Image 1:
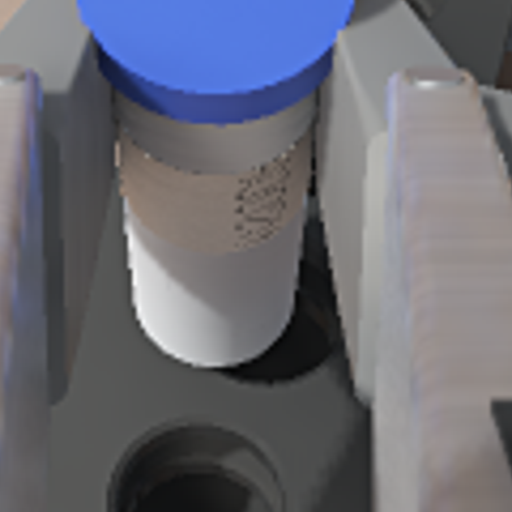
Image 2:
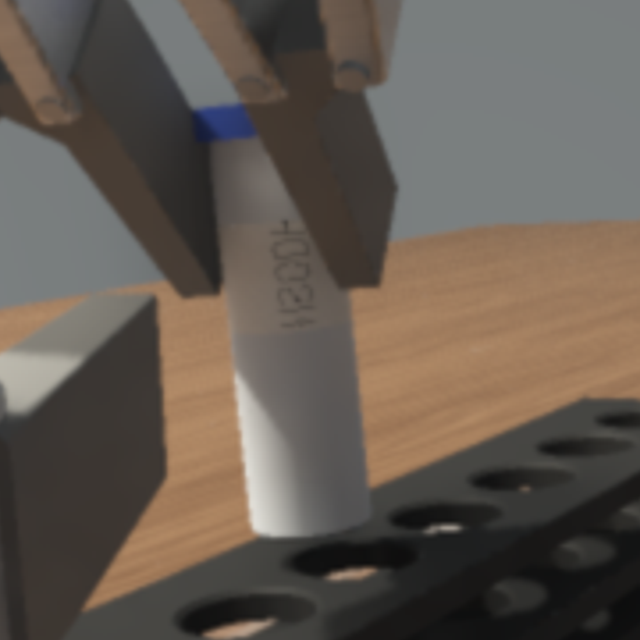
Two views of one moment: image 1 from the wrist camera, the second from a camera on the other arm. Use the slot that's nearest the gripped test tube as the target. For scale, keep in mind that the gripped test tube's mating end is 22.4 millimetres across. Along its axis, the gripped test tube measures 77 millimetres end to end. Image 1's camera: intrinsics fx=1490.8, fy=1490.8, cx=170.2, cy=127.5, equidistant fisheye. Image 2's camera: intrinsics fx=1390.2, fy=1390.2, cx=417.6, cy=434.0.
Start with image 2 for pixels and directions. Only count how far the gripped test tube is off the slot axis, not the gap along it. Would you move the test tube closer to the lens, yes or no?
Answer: Yes
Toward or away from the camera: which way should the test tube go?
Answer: Toward the camera
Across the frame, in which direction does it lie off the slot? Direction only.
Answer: left
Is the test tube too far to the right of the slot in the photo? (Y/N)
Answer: N
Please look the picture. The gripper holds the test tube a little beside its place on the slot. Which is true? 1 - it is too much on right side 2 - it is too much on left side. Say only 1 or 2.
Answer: 2
